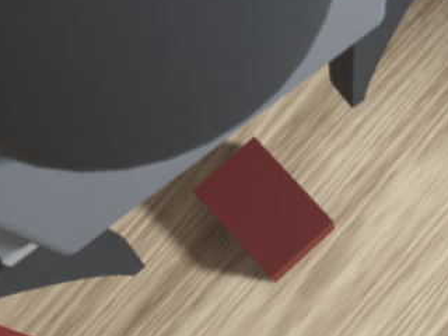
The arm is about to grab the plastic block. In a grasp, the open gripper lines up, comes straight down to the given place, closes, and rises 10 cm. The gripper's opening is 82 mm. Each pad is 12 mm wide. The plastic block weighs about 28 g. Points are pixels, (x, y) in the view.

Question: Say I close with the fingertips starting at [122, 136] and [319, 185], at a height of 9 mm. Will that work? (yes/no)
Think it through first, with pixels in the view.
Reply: Way in: clear.
The fingers overlap it by 11 mm from their tips.
They meet a corner or a slope.
That's too steep for friction to hold.
Answer: no
